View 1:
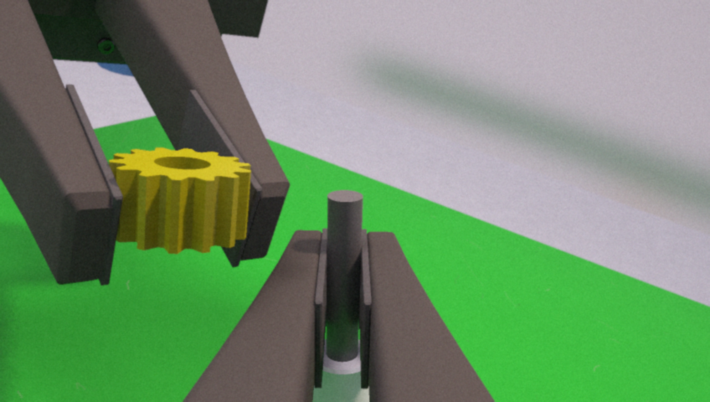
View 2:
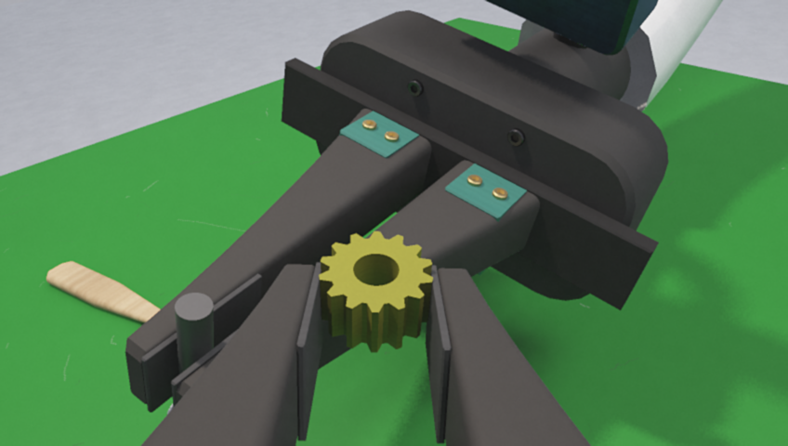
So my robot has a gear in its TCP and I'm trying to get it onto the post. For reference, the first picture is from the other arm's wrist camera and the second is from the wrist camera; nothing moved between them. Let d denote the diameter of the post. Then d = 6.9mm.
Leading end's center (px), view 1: (179, 229)
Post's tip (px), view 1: (345, 195)
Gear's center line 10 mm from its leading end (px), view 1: (182, 168)
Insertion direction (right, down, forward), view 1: [-0.03, 0.94, 0.34]
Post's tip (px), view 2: (194, 306)
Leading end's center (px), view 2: (375, 309)
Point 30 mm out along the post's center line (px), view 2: (188, 177)
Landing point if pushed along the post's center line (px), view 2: (374, 314)
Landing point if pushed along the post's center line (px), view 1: (180, 238)
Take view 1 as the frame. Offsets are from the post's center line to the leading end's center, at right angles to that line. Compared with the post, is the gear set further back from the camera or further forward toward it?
Further forward
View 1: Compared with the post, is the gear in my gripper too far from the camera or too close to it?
It's too close to the camera.
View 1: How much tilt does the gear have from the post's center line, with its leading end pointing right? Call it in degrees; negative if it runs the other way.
-6
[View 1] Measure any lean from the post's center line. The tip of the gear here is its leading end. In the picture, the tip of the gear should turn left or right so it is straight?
right
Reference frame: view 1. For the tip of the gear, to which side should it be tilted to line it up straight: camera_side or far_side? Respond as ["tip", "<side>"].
["tip", "far_side"]
